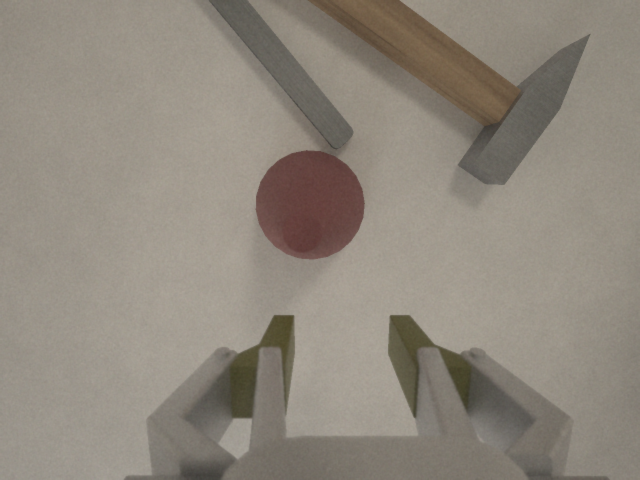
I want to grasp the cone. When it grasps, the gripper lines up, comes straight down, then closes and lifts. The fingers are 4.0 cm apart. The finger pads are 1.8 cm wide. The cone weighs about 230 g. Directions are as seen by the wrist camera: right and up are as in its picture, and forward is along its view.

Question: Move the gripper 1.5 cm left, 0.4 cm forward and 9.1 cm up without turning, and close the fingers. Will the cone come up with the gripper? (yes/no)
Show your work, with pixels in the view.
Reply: Open fingertips: (260, 125) and (351, 125)
Their height above the table: 9.6 cm
Way in: clear.
Between the pads: nothing. They close 2.1 cm to the side of it.
Answer: no

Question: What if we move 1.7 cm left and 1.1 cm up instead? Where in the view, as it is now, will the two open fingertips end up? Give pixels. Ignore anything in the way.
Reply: (254, 309) and (348, 309)

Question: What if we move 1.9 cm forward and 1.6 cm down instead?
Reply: (297, 357) and (380, 357)
